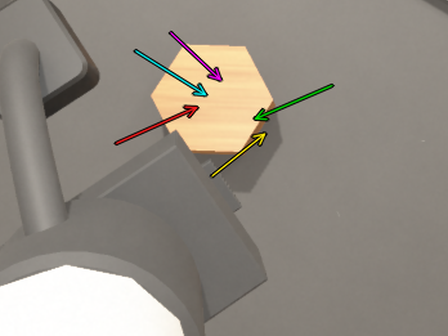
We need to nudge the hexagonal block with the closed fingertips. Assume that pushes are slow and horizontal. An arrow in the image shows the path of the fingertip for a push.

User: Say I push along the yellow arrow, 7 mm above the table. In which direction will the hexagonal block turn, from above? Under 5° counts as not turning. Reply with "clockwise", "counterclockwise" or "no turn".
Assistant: counterclockwise
